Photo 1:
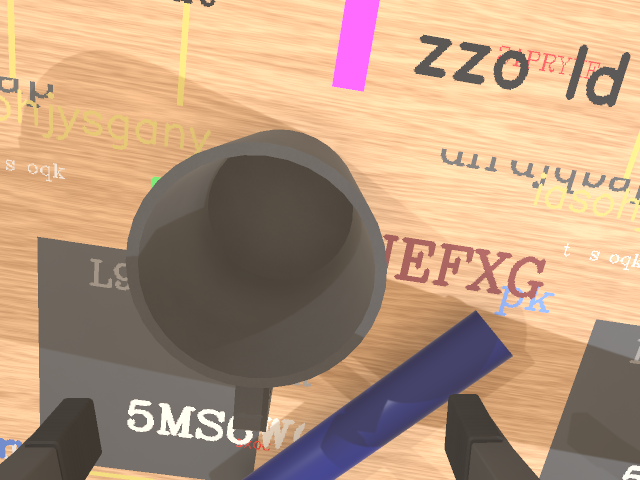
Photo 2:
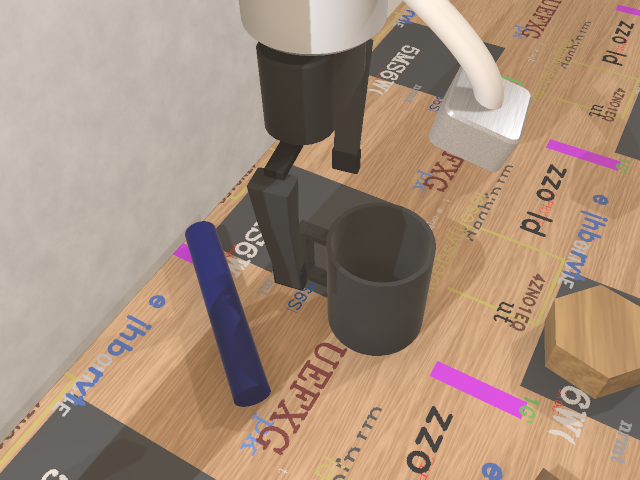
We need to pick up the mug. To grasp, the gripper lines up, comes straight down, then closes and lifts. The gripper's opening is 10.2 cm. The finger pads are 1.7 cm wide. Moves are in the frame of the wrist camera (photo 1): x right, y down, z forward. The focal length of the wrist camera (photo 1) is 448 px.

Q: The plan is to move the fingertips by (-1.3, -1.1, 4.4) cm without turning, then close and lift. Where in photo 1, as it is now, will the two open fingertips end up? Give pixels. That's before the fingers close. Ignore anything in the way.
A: (121, 351) and (381, 348)

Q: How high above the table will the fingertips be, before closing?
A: 5.5 cm

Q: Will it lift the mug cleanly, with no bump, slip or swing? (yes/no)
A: yes
